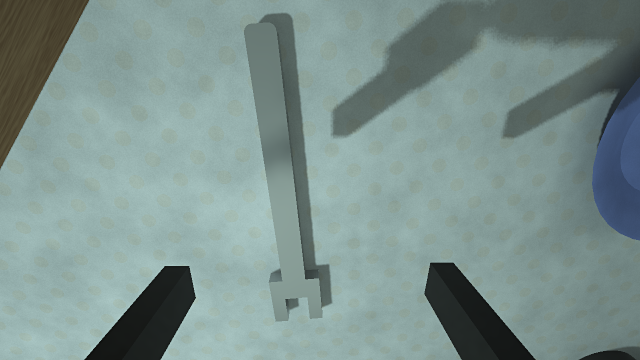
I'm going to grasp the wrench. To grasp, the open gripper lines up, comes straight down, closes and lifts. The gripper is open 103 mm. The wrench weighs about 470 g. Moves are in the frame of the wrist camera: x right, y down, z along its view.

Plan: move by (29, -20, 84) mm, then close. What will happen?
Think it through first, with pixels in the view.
Open fingertips: (287, 210) and (415, 209)
Their height above the table: 6 mm
Way in: a finger hits the wrench at (275, 205).
Answer: A finger hits the wrench on the way in.

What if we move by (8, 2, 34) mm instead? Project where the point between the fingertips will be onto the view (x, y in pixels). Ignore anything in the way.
(327, 256)

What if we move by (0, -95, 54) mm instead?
(314, 102)

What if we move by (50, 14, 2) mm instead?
(421, 307)

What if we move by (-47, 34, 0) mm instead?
(207, 354)

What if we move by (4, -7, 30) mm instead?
(321, 244)

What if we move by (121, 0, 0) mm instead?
(583, 277)

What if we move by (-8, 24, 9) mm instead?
(295, 318)
